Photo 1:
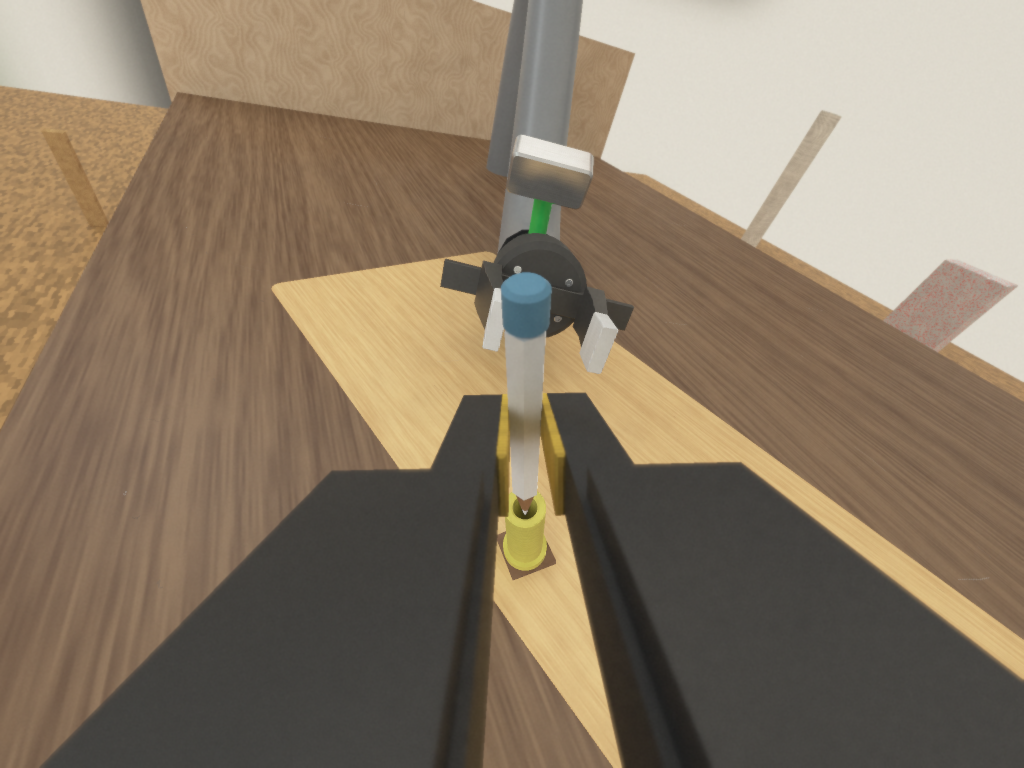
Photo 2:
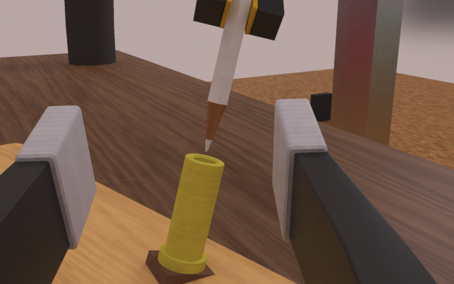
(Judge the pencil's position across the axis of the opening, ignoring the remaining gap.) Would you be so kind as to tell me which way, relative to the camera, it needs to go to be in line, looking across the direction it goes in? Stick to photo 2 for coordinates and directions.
Toward the camera
